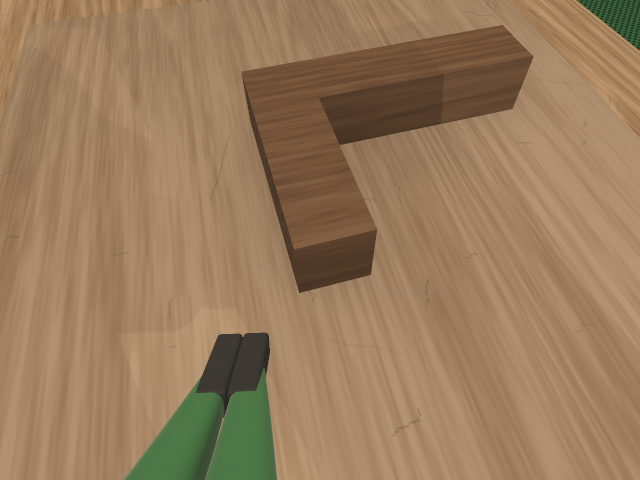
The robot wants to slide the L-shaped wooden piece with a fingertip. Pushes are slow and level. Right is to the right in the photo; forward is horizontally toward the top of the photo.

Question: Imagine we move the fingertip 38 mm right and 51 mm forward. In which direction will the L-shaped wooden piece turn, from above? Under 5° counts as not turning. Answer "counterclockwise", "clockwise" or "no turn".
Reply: counterclockwise

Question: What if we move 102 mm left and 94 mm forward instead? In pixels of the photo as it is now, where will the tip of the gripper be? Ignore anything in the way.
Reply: (18, 126)

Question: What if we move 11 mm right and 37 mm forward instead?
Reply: (287, 237)
